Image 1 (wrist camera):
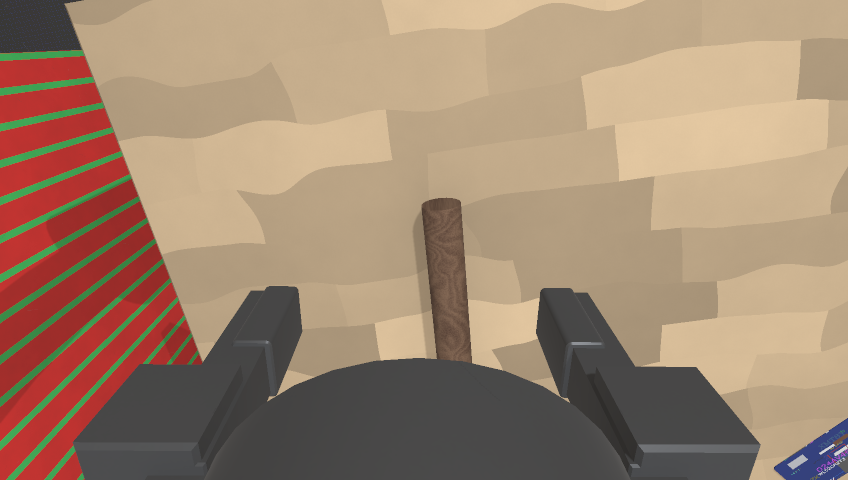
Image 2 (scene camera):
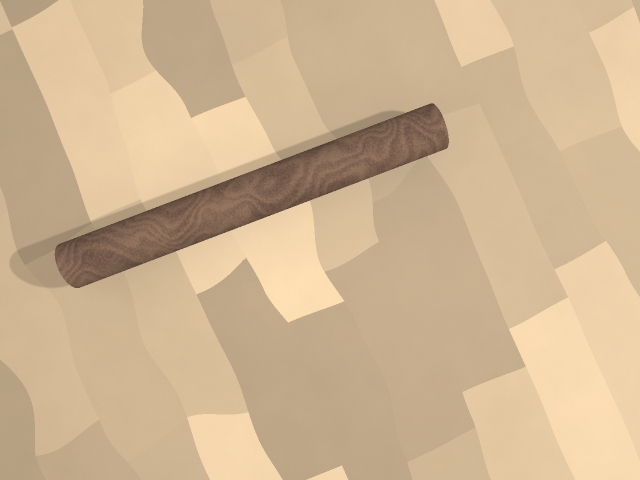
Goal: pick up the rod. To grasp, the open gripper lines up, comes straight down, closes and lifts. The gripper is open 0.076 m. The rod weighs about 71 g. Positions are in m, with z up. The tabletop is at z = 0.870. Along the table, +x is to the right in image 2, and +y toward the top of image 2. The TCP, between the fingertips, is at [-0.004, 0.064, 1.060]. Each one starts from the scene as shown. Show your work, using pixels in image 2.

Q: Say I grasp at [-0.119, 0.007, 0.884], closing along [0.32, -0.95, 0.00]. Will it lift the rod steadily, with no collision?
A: Open fingertips: [241, 129] and [284, 259]
Their height above the table: 0.014 m
Way in: clear.
The fingers overlap it by 0.013 m from their tips.
Width at the pads: 0.026 m
Once gripped, the pads press on it about 5° from head-on.
Weight: about 71 g
Center of mass: [254, 195], 0.005 m horizontally from the middle of where it's gripped
The pads can hold that.
Answer: Yes.

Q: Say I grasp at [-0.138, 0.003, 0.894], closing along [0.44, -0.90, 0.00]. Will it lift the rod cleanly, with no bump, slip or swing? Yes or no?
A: Open fingertips: [191, 136] and [254, 265]
Their height above the table: 0.024 m
Way in: clear.
The fingers overlap it by 0.003 m from their tips.
They meet a corner or a slope.
That's too steep for friction to hold.
Answer: No

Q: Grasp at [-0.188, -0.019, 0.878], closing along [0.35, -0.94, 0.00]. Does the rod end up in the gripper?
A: Open fingertips: [117, 178] and [163, 304]
Their height above the table: 0.008 m
Way in: clear.
The fingers overlap it by 0.019 m from their tips.
Width at the pads: 0.026 m
Once gripped, the pads press on it head-on.
Weight: about 71 g
Center of mass: [254, 195], 0.070 m horizontally from the middle of where it's gripped
The pads can hold that.
Answer: Yes.
